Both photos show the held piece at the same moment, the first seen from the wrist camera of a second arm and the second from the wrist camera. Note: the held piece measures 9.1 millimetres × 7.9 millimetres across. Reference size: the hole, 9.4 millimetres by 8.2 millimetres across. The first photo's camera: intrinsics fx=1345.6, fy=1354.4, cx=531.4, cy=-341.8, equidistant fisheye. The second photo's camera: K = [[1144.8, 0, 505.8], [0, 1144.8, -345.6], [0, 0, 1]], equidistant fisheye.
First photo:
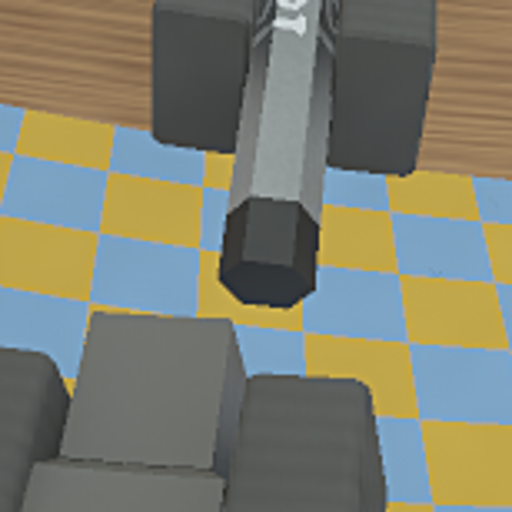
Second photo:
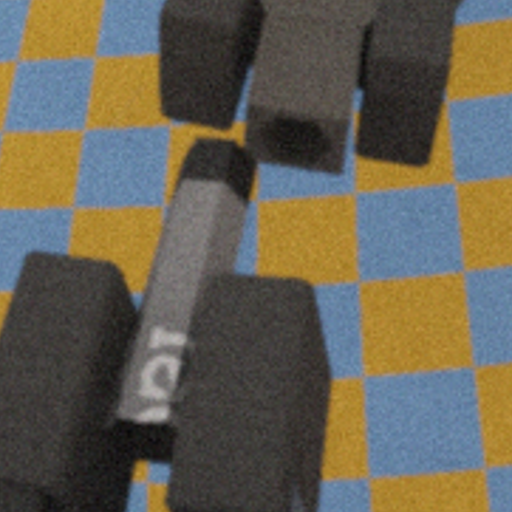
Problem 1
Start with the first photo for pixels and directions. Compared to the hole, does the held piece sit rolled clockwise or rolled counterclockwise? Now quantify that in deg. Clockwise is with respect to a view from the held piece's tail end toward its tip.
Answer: Counterclockwise, 10°
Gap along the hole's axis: 6.7 mm
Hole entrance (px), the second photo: (294, 141)
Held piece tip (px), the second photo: (220, 161)
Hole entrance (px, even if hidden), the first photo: (173, 349)
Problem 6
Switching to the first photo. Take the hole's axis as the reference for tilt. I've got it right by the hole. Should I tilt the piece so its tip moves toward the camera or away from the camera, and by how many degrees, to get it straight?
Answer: Tip toward the camera, 6°
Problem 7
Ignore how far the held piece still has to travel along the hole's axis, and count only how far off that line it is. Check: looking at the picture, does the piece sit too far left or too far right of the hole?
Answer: Too far right
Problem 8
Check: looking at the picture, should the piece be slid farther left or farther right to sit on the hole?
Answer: Farther left
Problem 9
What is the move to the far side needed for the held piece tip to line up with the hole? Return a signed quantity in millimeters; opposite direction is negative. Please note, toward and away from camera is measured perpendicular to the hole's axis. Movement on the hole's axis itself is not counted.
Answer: 3.6
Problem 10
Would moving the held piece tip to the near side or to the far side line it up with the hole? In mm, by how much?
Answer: Far side, 3.6 mm
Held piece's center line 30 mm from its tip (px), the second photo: (168, 362)
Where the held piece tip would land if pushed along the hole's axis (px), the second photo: (229, 121)
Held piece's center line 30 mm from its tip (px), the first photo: (294, 48)
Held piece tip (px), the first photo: (265, 285)
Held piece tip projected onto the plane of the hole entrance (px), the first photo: (258, 343)
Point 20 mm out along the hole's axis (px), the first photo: (202, 190)
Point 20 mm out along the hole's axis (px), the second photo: (272, 272)
